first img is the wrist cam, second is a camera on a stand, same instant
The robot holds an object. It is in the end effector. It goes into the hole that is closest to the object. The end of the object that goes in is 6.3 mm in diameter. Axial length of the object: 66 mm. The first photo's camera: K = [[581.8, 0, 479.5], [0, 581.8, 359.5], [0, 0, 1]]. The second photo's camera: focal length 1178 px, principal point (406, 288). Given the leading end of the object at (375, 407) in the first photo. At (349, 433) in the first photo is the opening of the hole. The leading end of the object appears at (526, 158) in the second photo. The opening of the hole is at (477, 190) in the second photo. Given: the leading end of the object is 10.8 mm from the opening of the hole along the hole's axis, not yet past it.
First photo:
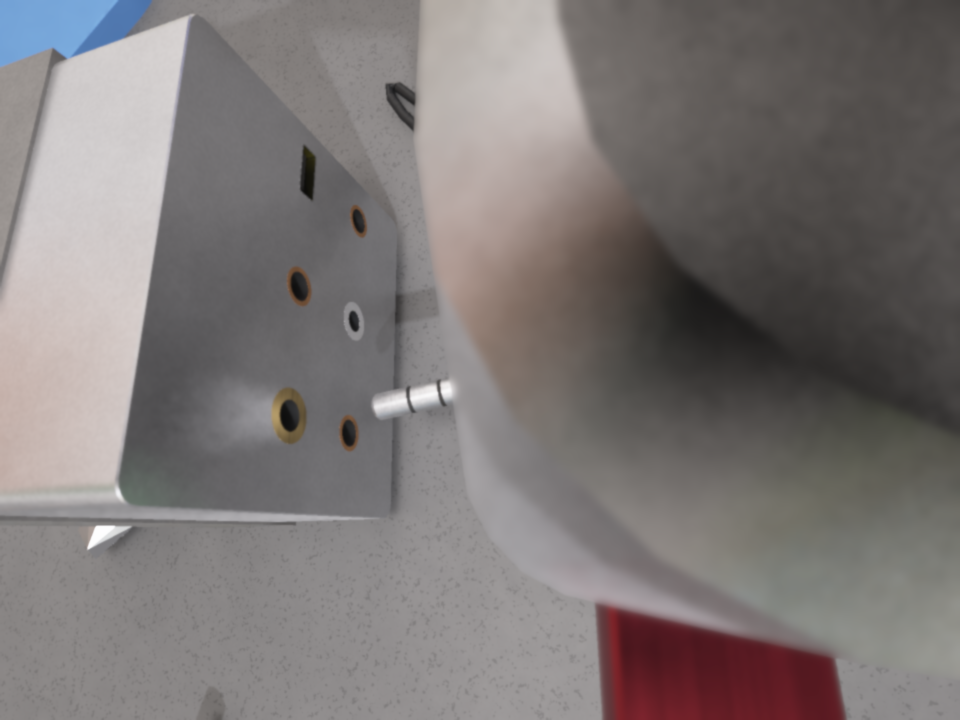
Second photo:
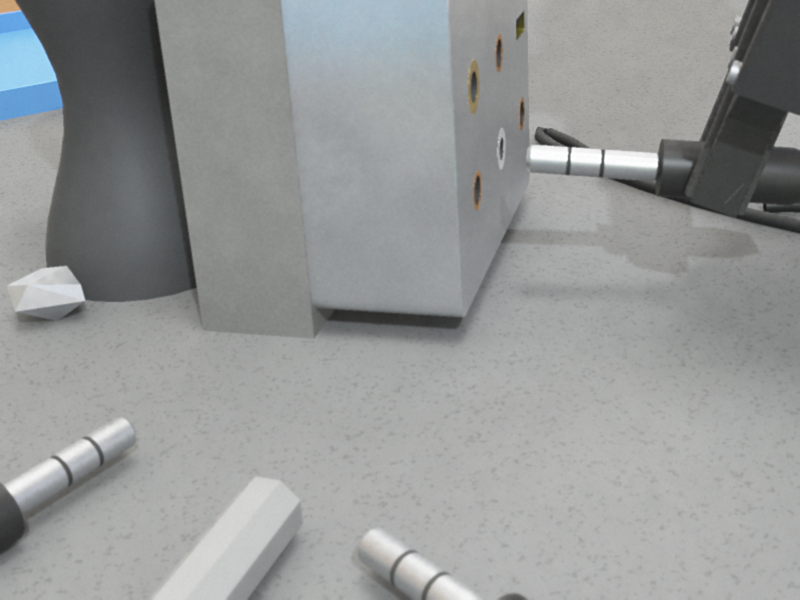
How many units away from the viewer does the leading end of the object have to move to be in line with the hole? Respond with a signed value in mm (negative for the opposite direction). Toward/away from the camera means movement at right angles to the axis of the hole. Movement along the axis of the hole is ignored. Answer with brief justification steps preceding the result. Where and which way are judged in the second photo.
The second photo: tip at (526, 158), hole at (477, 190)
The first photo: tip at (375, 407), hole at (349, 433)
Let g be the gap along the axis, d the offset away from the second photo's camera, and s the offset downward in the second photo
s ≈ -7.7 mm
In the second photo it looks 10.9 mm out along the axis: 0.98 g + 0.2 d = 10.9
In the first photo it looks -5.5 mm across the axis (down is positive): -0.85 d + 0.52 s = -5.5
Solving: g = 10.8 mm, d = 1.8 mm
Answer: -1.8
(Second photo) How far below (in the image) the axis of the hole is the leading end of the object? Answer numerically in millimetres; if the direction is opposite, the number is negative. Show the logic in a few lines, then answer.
Tip at (526, 158), hole at (477, 190)
Gap along the axis ≈ 10.8 mm
Pushed straight in, it lands at (480, 157)
Its miss has a component of 33.5 px toward the top of the picture
Scale that way ≈ 4.36 px/mm
Offset = 33.5 / 4.36 = 7.7 mm
Answer: -7.7
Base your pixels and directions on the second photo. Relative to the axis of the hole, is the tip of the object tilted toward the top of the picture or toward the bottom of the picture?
up
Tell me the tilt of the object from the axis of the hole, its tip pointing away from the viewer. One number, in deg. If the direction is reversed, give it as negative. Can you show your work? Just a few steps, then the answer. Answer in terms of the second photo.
If it were straight, the object would be seen about 81° from end-on
It's seen about 90° from end-on
Its back end leans 90 - 81 = 9° away from the viewer, so its tip points toward the viewer
Answer: -9
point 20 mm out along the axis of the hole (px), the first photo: (421, 427)
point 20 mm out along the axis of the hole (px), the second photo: (564, 193)
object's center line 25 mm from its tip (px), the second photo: (637, 166)
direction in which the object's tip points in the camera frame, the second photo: [-0.99, -0.08, 0.09]
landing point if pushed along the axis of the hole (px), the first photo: (335, 411)
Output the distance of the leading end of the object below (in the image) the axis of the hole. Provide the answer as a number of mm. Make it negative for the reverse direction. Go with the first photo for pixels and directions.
-5.6
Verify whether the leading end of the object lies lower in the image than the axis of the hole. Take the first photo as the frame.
no
